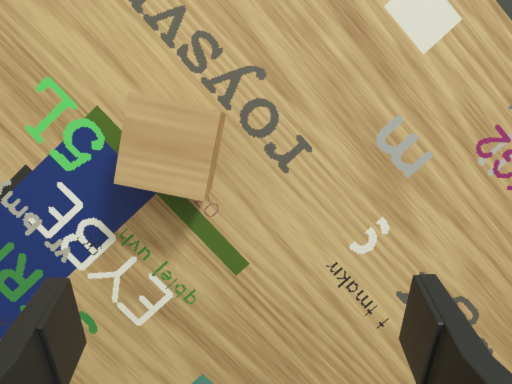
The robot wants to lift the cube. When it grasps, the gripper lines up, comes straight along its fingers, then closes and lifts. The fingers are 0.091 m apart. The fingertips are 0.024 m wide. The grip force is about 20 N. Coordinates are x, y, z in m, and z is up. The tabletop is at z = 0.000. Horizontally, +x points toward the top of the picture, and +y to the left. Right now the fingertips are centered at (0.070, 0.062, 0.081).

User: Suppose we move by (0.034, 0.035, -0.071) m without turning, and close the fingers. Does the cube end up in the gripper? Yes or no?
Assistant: Yes

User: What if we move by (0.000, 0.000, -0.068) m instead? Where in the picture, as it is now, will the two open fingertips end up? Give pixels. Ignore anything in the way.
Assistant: (141, 243) and (349, 242)

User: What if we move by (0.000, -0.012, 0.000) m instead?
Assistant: (120, 310) and (445, 307)

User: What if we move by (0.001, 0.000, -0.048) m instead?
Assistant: (127, 256) and (361, 254)

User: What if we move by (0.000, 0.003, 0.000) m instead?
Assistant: (67, 310) and (393, 307)

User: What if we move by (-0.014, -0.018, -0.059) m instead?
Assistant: (180, 282) and (396, 280)

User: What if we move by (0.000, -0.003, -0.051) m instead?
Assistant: (137, 256) and (366, 254)
